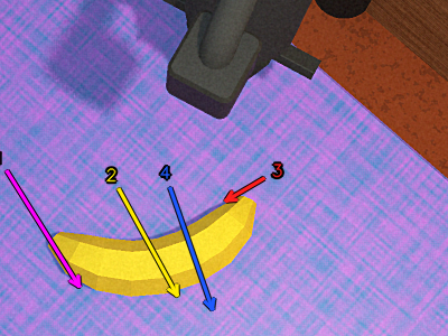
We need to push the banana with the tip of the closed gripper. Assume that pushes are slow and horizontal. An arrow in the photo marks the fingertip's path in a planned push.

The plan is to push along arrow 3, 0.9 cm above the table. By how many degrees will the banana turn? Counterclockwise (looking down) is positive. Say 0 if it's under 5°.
0
